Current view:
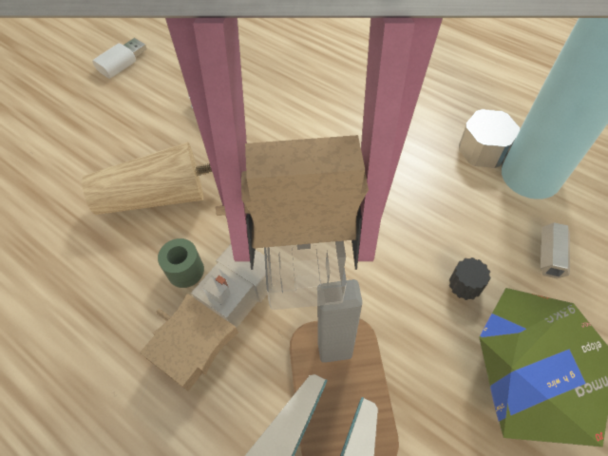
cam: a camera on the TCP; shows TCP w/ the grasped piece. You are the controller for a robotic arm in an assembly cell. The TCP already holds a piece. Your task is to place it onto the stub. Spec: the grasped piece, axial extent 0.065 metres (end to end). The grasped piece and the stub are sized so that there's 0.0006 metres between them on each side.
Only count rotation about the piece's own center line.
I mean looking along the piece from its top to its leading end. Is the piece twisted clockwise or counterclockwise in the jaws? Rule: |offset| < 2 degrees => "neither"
counterclockwise

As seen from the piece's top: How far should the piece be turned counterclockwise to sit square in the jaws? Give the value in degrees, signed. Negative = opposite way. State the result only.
-5

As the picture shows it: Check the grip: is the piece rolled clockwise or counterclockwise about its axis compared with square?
counterclockwise

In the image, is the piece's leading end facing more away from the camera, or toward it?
away
